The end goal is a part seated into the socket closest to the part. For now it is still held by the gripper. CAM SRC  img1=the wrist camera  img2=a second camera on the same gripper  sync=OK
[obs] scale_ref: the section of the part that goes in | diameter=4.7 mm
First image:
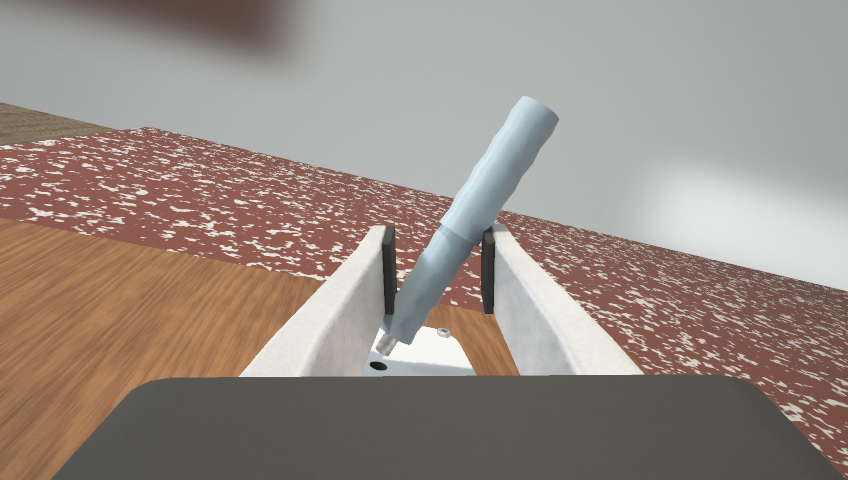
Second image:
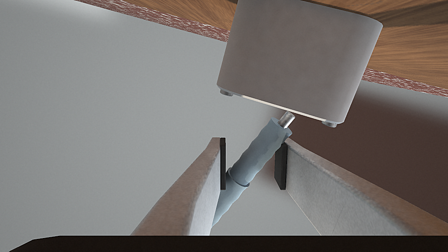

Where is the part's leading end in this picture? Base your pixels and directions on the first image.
[381, 351]
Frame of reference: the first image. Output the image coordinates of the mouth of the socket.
[378, 365]
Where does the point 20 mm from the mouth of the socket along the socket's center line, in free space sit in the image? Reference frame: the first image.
[394, 303]
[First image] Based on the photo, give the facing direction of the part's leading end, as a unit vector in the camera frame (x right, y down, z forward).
[-0.54, 0.84, 0.07]
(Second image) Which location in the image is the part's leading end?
[291, 114]
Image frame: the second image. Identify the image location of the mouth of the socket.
[294, 102]
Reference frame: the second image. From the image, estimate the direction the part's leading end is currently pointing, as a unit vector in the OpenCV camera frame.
[0.55, -0.76, -0.34]
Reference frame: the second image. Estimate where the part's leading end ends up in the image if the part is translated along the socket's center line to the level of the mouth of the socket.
[294, 103]
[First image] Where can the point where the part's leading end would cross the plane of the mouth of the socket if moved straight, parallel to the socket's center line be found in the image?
[377, 367]
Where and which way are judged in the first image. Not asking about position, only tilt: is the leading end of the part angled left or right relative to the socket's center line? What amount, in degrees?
19° left
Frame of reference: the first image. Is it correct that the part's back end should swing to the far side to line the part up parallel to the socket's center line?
no
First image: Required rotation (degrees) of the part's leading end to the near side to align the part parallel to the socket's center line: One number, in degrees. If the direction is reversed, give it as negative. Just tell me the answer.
-7
